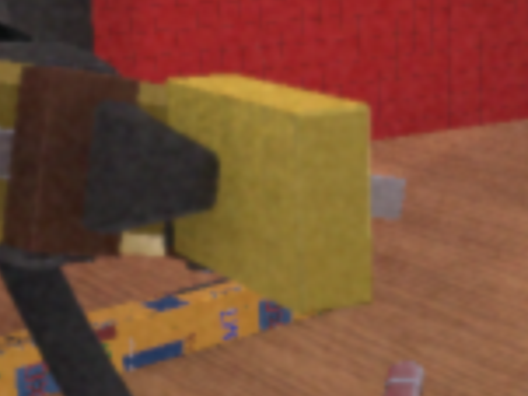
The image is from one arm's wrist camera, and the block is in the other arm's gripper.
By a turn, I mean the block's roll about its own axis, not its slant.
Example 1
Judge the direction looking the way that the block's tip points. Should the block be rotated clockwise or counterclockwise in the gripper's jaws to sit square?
Counterclockwise
